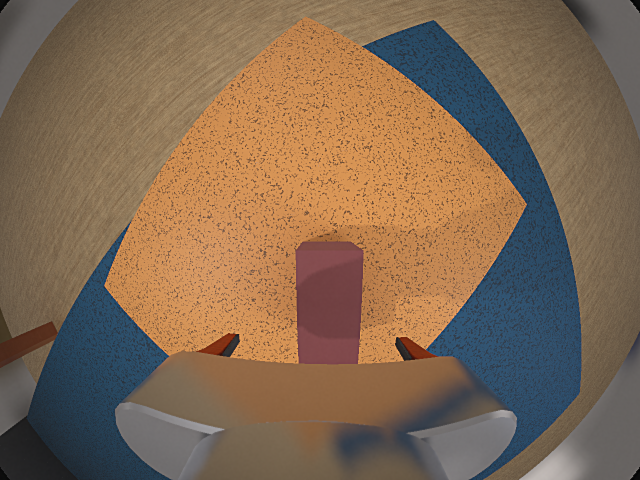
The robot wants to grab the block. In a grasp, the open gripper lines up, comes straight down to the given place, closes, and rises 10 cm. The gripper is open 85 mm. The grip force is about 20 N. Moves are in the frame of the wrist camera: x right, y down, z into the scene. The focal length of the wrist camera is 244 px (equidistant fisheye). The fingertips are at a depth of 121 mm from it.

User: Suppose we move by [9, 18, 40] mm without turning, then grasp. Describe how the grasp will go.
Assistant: It's held firmly, and lifts cleanly.
